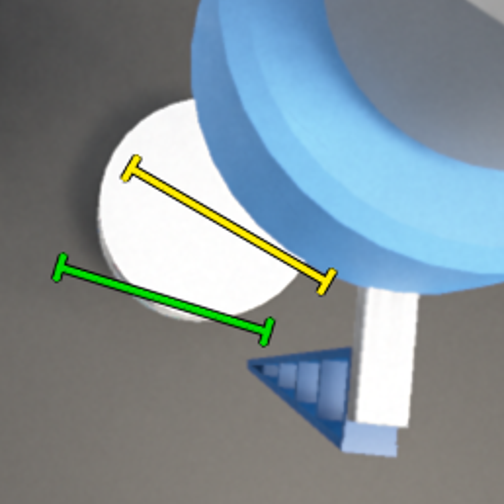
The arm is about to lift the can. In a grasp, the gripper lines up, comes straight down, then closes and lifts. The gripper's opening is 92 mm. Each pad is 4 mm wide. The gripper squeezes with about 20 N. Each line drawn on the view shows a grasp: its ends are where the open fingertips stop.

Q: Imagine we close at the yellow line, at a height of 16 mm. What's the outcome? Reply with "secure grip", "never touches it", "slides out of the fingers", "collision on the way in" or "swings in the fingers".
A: collision on the way in
